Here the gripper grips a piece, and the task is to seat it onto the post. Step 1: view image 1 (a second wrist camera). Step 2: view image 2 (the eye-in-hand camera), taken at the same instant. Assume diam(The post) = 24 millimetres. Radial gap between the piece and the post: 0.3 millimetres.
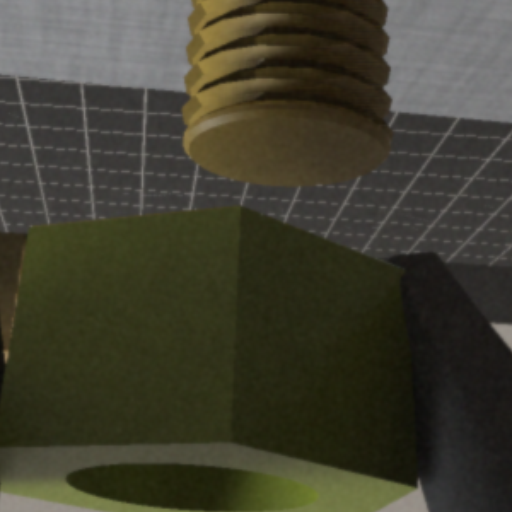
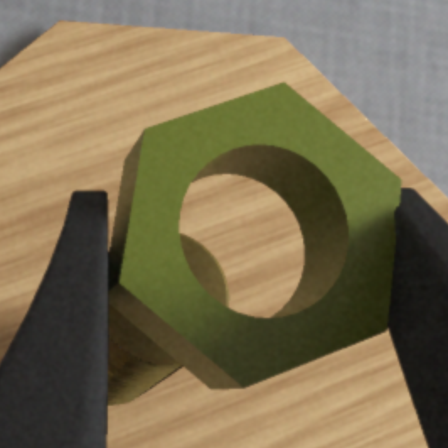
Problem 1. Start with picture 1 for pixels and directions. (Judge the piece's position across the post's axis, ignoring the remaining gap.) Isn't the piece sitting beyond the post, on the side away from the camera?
Yes

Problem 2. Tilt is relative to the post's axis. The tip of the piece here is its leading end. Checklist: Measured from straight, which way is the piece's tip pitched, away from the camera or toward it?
The tip is pitched 5° away from the camera.

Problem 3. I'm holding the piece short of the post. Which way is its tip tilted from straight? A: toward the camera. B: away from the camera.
B

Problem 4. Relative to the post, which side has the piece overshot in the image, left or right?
Left
